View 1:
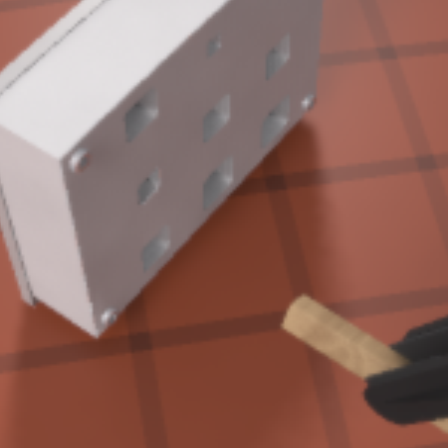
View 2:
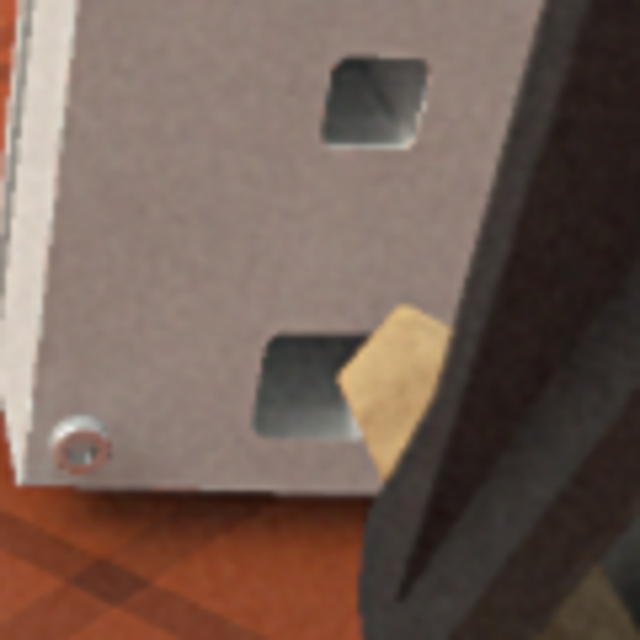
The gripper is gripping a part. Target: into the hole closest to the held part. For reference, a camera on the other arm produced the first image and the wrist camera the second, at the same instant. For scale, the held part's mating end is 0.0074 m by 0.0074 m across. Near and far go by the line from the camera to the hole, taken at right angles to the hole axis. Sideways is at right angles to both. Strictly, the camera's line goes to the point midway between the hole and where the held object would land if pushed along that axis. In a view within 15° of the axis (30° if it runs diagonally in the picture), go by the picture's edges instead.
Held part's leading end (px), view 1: x=292, y=310
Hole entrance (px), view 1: x=149, y=186
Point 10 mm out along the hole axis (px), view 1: x=179, y=205
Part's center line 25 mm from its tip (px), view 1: x=379, y=365
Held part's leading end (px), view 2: x=409, y=366
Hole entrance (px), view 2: x=374, y=103
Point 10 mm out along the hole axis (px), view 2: x=401, y=148
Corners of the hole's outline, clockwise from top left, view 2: x=335, y=57, x=431, y=58, x=413, y=148, x=318, y=146
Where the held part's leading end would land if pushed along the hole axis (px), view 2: x=268, y=83
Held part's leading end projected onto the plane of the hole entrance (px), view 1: x=125, y=207
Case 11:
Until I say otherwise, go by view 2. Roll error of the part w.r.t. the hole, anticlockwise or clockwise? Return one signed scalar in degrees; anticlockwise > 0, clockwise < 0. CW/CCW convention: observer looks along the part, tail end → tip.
-29
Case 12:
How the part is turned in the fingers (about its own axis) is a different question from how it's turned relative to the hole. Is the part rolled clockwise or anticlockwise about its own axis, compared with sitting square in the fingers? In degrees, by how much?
Clockwise, 29°
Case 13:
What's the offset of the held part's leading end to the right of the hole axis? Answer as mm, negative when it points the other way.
-7.0
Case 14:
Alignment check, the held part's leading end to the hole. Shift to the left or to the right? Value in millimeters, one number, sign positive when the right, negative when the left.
7.0
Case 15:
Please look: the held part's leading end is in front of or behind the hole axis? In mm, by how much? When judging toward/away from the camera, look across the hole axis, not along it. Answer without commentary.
In front, 6.9 mm
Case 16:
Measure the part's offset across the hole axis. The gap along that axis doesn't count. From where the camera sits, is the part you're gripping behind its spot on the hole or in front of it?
In front
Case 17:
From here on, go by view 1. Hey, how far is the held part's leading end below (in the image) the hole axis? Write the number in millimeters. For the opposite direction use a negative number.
7.8
